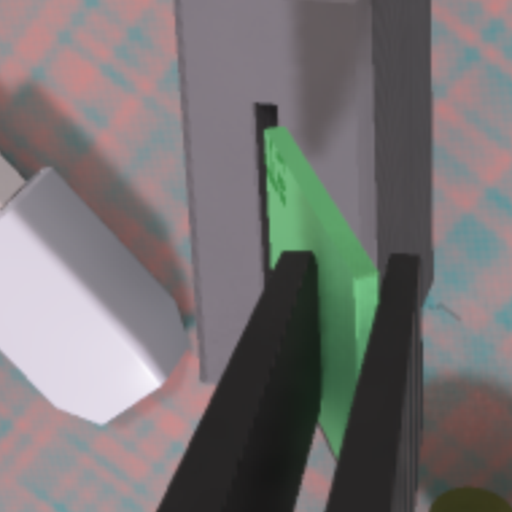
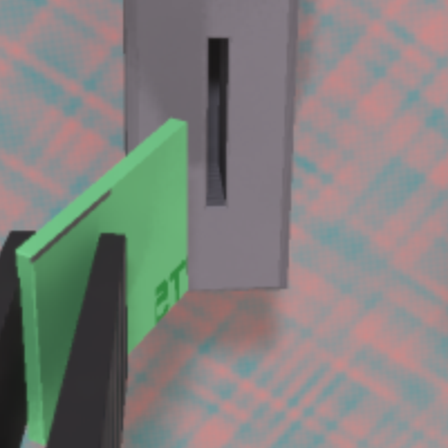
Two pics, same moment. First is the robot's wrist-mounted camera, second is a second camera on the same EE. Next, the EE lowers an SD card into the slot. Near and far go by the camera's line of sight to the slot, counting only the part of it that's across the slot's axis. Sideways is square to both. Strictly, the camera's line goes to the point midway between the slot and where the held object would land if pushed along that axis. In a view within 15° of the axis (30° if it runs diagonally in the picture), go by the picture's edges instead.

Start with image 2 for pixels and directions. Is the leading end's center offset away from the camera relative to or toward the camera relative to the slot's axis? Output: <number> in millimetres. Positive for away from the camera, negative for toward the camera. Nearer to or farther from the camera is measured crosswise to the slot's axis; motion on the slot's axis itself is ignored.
+3.5
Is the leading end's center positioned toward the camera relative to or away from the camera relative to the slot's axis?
away
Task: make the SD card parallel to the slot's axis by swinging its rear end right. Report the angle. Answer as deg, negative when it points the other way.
+32
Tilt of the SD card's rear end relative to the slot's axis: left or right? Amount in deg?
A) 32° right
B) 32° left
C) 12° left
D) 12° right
B
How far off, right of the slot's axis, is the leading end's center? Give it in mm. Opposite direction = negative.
-6.1
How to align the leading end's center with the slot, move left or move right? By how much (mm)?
right, 6.1 mm
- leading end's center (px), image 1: [279, 233]
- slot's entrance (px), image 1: [269, 203]
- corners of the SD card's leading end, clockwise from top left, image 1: [263, 128], [284, 125], [294, 332], [274, 336]
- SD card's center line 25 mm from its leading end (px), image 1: [347, 357]
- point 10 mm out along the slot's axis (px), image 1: [239, 249]
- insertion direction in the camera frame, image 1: [0.16, -0.35, 0.92]
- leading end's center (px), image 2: [180, 205]
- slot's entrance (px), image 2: [217, 125]
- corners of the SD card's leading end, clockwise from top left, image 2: [172, 117], [187, 121], [188, 289], [173, 284]
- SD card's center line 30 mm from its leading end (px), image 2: [40, 341]
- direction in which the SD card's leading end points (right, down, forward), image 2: [0.46, -0.35, 0.82]
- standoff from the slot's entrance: 13.0 mm
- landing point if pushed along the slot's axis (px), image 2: [174, 155]
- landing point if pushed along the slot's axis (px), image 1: [316, 174]
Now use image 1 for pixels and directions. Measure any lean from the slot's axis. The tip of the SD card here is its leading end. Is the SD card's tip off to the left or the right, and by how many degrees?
The left, 26°
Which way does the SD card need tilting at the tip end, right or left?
Right
